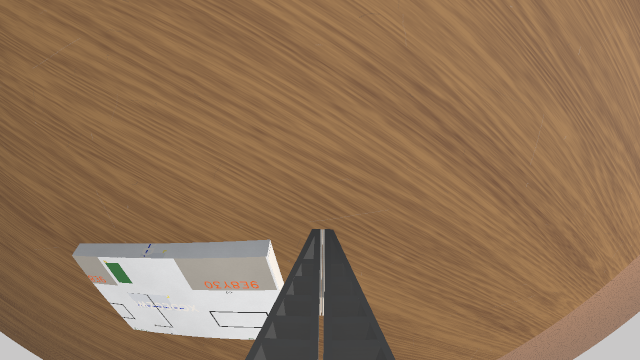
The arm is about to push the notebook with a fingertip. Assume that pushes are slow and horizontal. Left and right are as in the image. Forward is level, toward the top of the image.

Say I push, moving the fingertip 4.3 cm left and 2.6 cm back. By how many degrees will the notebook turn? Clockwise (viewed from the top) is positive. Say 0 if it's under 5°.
0
